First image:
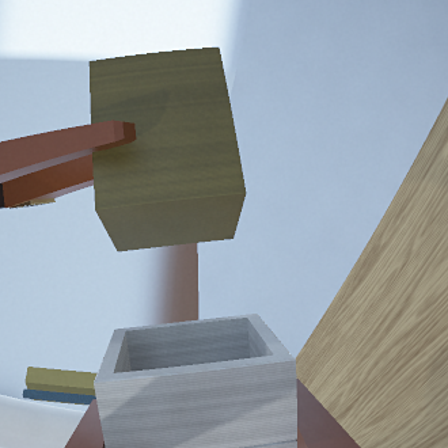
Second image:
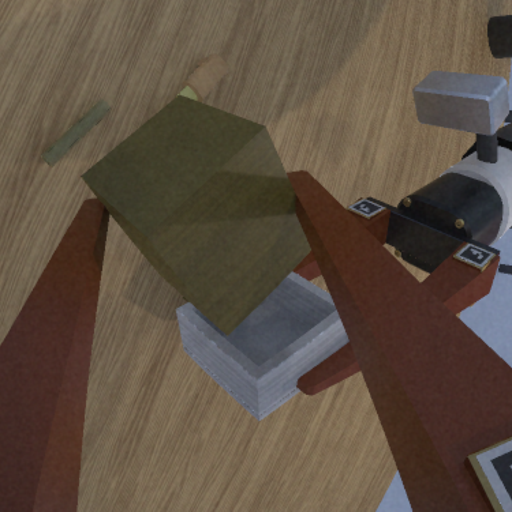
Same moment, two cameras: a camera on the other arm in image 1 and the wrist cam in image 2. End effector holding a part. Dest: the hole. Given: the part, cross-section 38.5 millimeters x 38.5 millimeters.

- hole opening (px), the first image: (189, 341)
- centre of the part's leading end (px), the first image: (173, 226)
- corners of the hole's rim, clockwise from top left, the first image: (125, 330), (247, 317), (274, 355), (113, 373)
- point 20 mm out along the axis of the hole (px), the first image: (182, 270)
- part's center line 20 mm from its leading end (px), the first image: (166, 164)
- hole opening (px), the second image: (263, 310)
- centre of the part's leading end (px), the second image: (233, 261)
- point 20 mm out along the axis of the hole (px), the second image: (261, 269)
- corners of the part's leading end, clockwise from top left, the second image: (158, 273), (237, 199), (316, 244), (227, 336)
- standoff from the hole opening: 31.4 mm
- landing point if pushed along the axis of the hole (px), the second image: (239, 327)
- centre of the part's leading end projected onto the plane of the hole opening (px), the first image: (184, 330)
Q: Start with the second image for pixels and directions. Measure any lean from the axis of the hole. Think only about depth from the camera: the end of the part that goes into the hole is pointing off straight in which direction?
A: Away from the camera
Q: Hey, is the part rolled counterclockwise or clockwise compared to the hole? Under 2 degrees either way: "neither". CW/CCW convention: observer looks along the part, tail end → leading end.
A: neither
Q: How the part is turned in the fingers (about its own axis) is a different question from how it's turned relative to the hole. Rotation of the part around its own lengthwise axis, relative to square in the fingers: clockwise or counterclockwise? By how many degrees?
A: 33 degrees counterclockwise
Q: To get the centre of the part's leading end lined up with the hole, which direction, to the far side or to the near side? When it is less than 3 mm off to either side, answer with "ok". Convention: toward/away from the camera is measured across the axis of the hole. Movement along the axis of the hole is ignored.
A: far side
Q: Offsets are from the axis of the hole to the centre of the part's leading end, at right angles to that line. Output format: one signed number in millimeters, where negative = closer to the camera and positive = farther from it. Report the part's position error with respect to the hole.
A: -8.2
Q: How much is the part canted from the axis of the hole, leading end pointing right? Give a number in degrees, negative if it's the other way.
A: +17
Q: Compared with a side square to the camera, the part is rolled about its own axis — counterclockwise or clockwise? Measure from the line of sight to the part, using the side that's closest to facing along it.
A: counterclockwise
